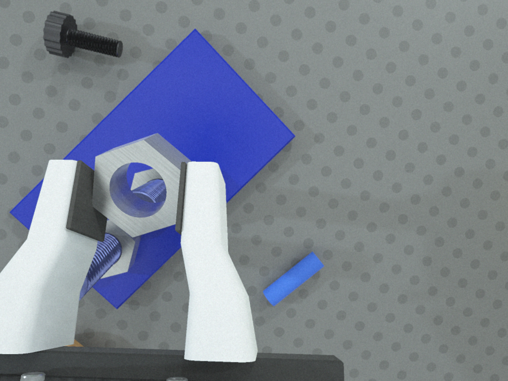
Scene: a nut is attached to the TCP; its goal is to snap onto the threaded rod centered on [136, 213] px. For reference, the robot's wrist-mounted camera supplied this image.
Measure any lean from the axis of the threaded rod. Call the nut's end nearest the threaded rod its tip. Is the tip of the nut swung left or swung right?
It's swung right.
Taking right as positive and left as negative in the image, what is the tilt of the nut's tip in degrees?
7°
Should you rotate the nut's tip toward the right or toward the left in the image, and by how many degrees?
Toward the left, 7°
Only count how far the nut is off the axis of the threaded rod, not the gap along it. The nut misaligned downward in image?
No
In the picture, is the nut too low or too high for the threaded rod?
It's too high in the picture.
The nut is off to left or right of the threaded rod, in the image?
Right
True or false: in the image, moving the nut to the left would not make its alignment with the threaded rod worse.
True
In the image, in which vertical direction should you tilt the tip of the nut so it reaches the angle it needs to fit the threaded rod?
Down
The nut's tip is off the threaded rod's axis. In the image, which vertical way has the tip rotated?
Up
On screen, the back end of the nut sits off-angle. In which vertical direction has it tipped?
Down
